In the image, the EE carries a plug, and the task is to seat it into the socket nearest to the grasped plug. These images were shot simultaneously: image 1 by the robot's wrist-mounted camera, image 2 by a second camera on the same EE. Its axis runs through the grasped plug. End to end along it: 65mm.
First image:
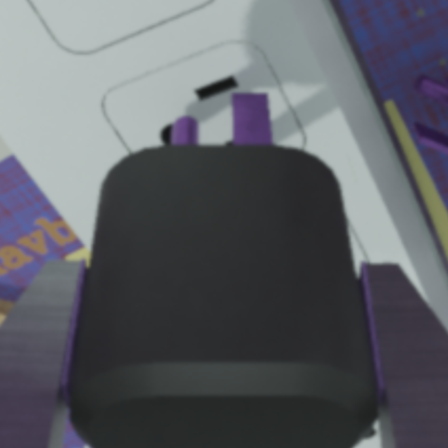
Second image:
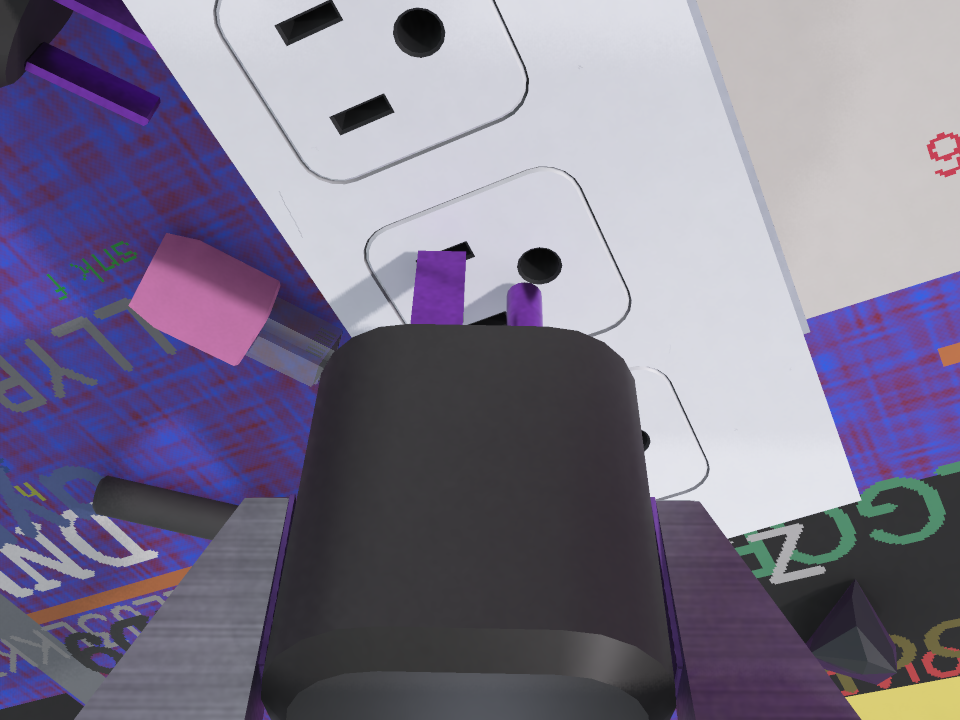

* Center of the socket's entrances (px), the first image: x=205, y=124
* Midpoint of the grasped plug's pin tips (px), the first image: x=219, y=125
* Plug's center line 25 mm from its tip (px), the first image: x=220, y=219
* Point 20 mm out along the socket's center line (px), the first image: x=203, y=199
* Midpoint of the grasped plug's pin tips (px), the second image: x=480, y=293
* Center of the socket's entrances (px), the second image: x=499, y=280
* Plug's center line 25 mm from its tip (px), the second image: x=476, y=421
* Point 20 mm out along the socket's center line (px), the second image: x=500, y=376
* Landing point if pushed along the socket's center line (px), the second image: x=480, y=287
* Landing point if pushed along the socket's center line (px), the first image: x=219, y=120
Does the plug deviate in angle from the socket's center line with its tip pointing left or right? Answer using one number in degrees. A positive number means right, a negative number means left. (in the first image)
-1
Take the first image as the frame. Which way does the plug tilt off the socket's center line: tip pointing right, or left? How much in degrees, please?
1° left
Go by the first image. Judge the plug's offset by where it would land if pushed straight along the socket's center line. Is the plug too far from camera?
No
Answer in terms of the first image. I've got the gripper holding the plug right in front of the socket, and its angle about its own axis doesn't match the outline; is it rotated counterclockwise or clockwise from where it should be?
It's rotated 25° clockwise from where it should be.
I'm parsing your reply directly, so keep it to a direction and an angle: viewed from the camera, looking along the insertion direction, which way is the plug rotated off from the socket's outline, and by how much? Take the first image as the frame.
clockwise 25°
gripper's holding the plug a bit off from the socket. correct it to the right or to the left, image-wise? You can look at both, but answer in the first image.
to the left
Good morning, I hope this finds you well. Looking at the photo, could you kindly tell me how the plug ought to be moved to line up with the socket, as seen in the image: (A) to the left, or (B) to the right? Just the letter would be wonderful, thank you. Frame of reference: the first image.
A
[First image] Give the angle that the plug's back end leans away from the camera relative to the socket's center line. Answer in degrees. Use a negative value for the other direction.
-1
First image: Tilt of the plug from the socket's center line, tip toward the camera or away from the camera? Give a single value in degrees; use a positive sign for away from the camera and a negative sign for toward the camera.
1
